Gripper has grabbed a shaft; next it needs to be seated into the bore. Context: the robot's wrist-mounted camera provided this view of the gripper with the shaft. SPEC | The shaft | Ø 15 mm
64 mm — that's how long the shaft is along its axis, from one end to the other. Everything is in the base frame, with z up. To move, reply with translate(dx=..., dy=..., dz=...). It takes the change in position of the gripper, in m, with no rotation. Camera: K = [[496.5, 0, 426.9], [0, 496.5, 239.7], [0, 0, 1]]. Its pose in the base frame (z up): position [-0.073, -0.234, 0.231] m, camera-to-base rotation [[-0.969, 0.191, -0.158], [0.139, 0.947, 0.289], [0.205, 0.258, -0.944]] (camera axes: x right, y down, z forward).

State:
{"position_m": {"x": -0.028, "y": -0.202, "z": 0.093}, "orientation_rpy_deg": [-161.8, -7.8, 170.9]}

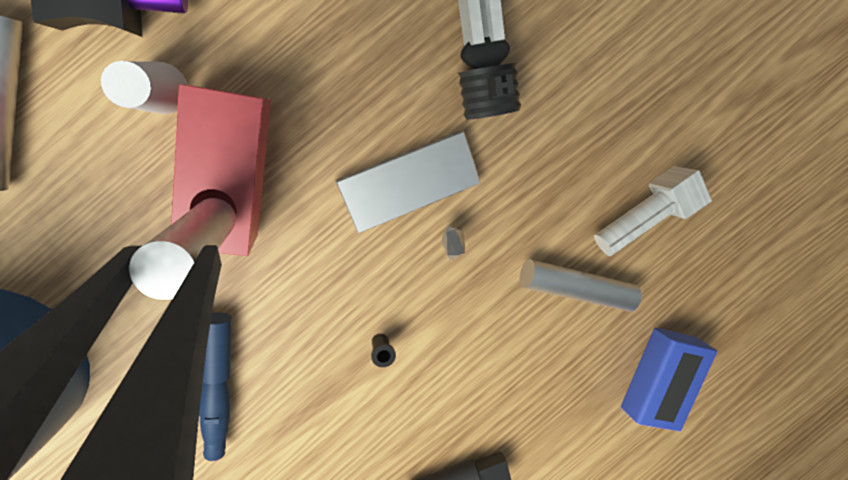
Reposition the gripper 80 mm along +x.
translate(dx=0.080, dy=0.000, dz=0.000)
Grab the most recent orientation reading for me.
[-161.8, -7.8, 170.9]
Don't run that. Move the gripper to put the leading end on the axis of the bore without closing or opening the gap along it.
translate(dx=0.001, dy=-0.002, dz=0.000)
